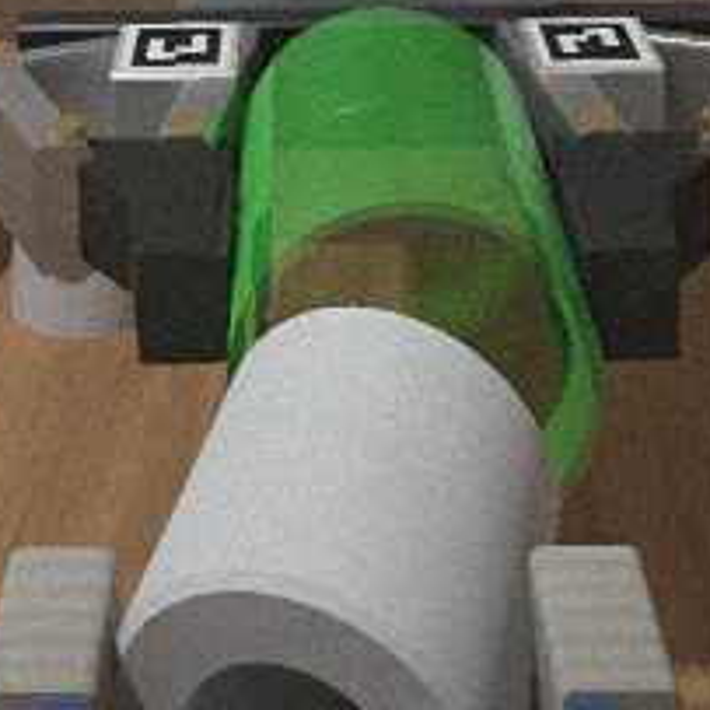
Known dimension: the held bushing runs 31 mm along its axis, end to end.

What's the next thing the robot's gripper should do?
Tilt the held bushing's tail end 17.7° to the right and 5.5° toward the viewer, pivoting on its leading end. Shift the held bushing 3.6 mm to the right and 2.6 mm toward the viewer. Then push it straight in.
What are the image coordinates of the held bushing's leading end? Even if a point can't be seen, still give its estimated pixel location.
[387, 463]
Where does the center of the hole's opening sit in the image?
[414, 385]
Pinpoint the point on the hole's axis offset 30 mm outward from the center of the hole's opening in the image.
[442, 617]
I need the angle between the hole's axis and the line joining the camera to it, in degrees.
33.8°
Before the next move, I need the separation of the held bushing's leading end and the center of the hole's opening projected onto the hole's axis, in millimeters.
7.4 mm
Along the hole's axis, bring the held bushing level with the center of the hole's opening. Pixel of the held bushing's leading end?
[382, 413]
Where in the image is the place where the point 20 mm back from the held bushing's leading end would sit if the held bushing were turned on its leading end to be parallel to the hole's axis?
[401, 626]
